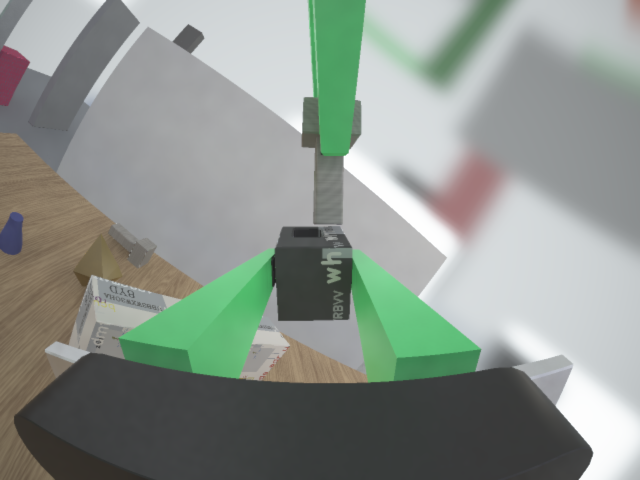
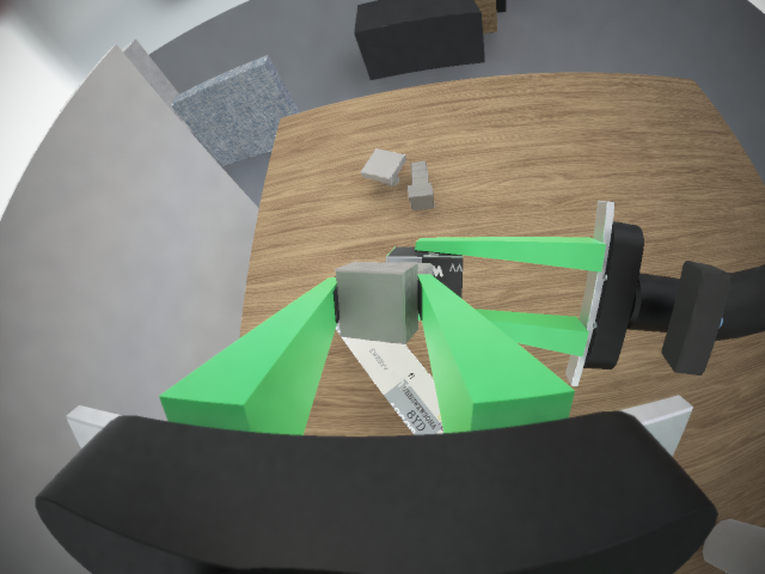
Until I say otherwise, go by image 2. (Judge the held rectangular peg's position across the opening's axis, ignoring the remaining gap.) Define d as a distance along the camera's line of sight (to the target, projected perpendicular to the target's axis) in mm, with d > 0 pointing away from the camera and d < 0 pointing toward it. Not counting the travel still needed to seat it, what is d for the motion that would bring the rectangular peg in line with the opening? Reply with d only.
11

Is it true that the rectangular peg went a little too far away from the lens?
No

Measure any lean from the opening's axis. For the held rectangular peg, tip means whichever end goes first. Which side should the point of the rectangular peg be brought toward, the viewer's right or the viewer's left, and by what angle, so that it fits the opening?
The viewer's left, 11.4°

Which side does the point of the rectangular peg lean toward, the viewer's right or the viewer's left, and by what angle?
The viewer's right, 11.4°
